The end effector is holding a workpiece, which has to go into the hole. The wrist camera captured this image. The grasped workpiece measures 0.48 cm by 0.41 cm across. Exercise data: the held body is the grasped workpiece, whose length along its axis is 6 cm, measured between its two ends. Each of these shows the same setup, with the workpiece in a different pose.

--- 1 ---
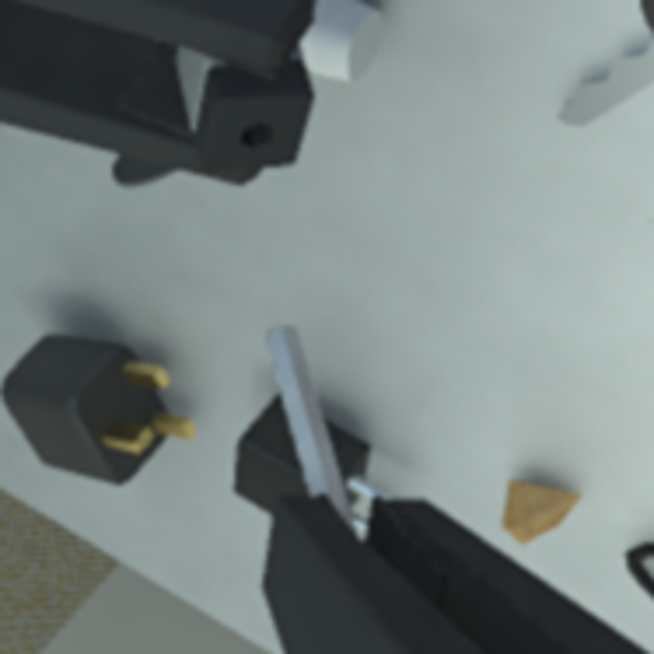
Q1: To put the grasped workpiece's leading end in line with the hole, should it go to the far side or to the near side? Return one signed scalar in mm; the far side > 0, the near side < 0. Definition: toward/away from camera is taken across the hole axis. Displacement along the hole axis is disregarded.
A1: -7.5
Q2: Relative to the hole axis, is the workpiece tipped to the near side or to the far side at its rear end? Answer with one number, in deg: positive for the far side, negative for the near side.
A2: 10.9
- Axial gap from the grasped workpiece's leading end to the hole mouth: 28.3 mm

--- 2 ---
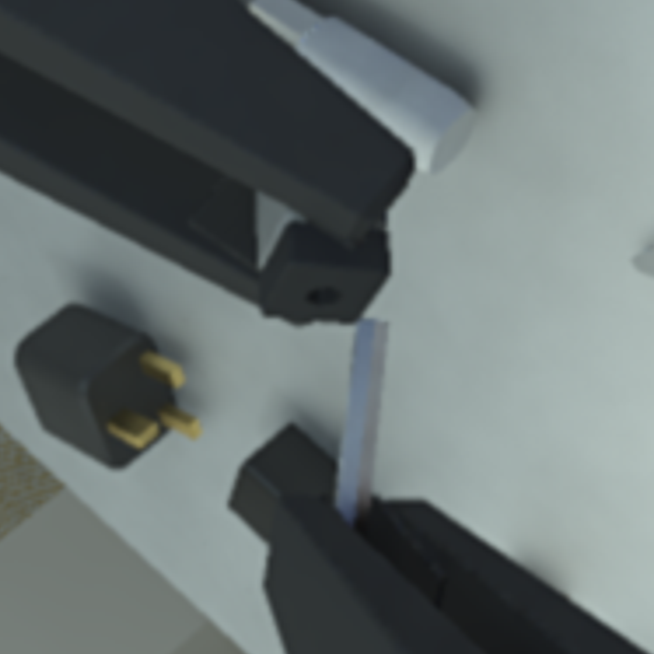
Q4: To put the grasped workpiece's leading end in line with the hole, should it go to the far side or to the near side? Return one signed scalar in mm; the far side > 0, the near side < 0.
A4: -1.9
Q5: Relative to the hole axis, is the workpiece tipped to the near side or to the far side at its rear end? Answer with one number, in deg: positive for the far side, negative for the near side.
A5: 7.2
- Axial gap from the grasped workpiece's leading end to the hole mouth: 3.7 mm

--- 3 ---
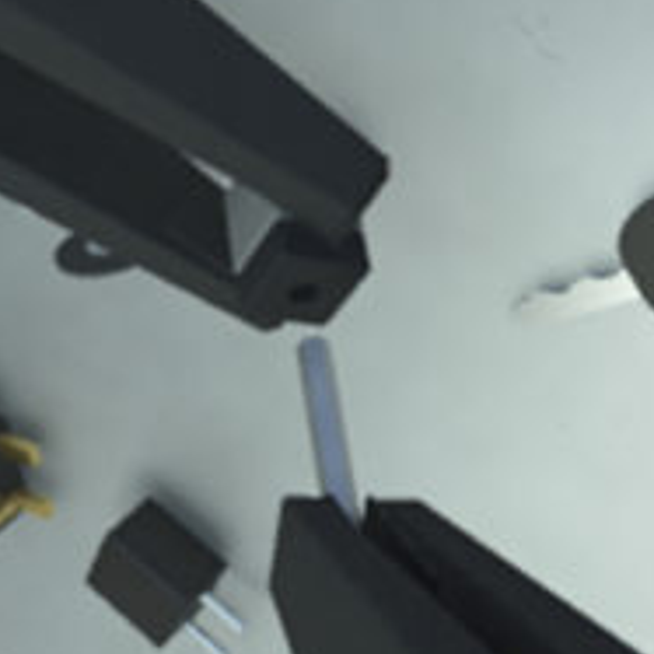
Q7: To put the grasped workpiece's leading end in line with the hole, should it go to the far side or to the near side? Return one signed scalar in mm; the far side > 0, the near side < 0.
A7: -0.2
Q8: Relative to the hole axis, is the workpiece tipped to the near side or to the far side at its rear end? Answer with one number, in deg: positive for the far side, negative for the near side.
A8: 0.2
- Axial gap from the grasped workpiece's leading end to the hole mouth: 8.7 mm

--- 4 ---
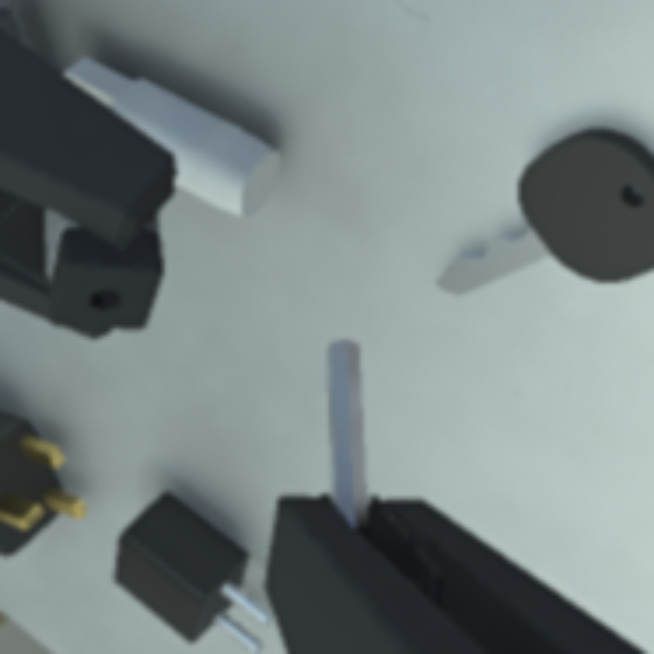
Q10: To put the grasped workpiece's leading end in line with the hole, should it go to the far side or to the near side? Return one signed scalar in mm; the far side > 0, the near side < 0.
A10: -10.8
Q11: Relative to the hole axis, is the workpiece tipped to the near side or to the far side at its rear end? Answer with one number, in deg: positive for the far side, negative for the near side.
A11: -2.7
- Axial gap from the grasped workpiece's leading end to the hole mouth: 6.4 mm

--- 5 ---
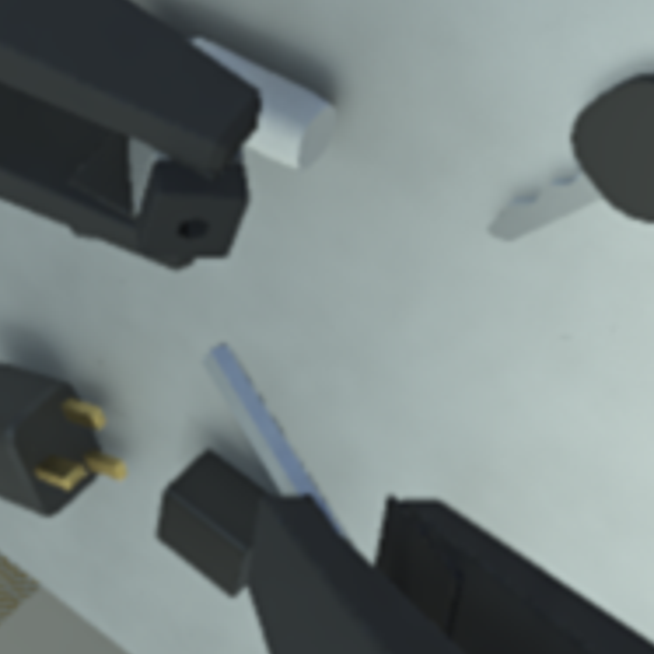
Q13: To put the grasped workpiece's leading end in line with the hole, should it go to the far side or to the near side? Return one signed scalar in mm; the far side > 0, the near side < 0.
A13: 4.0
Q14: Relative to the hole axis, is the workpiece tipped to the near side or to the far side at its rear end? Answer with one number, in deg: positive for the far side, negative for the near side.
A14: 8.9
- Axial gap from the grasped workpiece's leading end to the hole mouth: 25.2 mm
